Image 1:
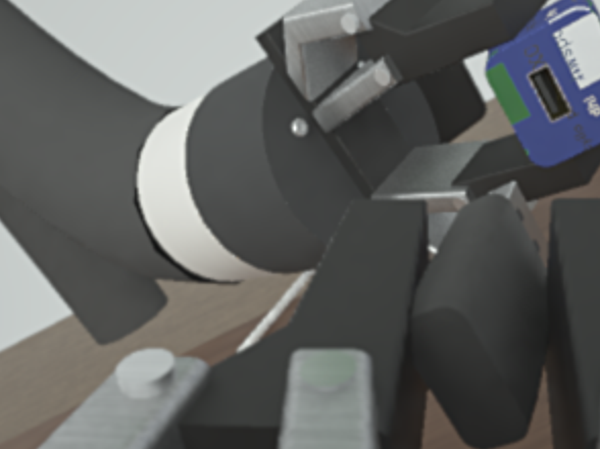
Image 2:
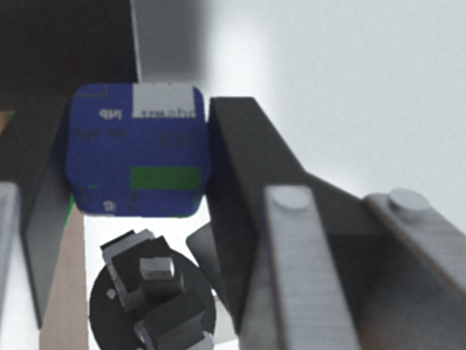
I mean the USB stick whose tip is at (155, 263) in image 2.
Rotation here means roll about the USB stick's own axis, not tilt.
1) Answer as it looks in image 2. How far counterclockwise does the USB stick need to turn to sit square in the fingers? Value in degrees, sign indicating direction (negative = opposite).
+28

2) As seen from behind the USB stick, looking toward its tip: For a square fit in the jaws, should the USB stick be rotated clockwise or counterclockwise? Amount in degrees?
Clockwise, 28°

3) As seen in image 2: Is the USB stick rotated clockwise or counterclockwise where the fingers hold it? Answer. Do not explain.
Clockwise

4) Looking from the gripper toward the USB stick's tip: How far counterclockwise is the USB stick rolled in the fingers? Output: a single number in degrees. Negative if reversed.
+28
